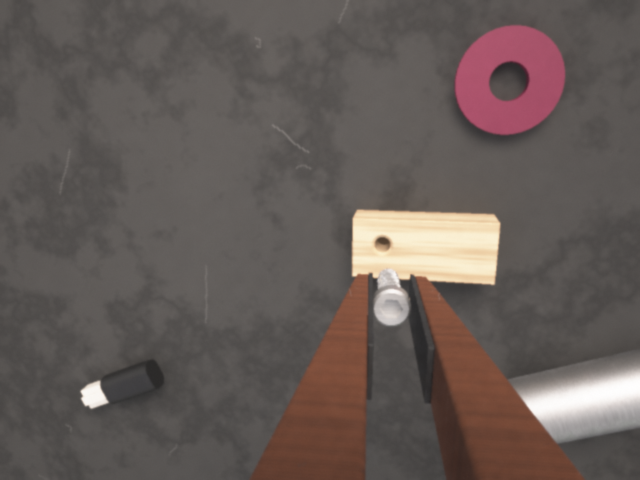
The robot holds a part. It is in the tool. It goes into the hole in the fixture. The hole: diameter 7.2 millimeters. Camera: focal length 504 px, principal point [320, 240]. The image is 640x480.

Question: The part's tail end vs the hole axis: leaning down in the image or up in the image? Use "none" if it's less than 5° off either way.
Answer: none

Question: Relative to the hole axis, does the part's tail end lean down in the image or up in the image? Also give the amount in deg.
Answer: up, 2°

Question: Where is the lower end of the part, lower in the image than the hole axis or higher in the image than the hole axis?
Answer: higher

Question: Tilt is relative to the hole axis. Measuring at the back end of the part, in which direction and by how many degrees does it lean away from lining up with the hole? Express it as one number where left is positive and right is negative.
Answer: -5°

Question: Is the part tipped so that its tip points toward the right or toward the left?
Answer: Its tip points toward the left.

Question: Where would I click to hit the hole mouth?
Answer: [382, 245]

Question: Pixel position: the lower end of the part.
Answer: [388, 278]

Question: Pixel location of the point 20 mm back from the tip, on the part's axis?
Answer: [390, 303]

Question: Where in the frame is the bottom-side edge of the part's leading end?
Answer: [387, 288]

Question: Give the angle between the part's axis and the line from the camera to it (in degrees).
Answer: 18°

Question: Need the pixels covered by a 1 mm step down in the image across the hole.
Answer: 2.2

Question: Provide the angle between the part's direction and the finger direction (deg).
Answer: 0°

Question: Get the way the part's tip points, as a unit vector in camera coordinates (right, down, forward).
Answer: [0.10, -0.24, 0.97]

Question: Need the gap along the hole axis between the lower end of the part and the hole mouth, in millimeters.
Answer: 80.1 mm

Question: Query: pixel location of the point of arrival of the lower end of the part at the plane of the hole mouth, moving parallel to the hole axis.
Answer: [397, 215]

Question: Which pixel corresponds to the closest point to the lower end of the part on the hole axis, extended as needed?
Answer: [365, 321]

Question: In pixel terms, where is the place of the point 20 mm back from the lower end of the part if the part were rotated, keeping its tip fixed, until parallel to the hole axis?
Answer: [383, 305]
